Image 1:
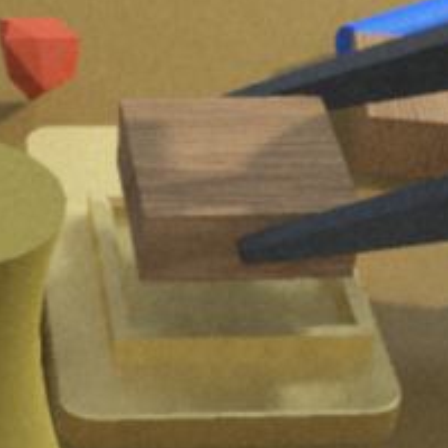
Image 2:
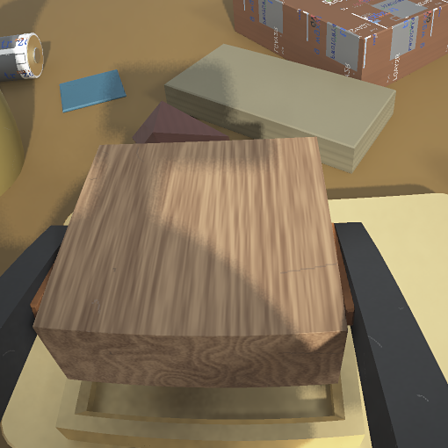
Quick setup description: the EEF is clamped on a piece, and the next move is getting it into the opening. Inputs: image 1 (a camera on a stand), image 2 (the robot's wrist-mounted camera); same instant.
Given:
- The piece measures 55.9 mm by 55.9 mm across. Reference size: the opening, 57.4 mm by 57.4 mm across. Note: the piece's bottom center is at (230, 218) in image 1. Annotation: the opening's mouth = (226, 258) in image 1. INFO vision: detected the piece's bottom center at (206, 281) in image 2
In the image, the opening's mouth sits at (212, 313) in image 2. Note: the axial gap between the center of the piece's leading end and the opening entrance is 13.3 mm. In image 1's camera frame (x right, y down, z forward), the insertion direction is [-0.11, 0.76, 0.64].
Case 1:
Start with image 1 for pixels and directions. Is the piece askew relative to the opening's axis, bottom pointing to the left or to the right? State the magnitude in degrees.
Right, 1°

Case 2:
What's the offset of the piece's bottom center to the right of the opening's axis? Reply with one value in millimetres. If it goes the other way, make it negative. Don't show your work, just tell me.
-0.3

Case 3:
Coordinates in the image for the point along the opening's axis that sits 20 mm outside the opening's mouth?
(234, 197)

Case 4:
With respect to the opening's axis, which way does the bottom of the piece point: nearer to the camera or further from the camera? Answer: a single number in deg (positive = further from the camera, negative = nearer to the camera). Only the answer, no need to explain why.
+1

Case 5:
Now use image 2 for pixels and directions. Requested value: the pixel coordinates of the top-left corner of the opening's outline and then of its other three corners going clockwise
(123, 231), (315, 228), (335, 412), (83, 407)

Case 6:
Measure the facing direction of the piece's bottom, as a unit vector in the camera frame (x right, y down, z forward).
[0.06, 0.84, 0.54]

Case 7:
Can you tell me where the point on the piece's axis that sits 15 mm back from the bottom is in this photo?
(198, 239)

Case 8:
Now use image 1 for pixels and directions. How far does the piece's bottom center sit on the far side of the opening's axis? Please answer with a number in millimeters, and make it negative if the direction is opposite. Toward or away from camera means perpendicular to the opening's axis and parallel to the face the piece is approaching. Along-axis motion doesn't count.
-0.1

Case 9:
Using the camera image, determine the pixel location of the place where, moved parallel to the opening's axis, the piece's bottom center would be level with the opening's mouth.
(225, 258)

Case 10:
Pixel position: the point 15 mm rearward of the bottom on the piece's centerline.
(235, 171)

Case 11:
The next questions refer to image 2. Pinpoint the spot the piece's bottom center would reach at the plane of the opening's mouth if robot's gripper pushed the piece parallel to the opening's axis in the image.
(212, 312)
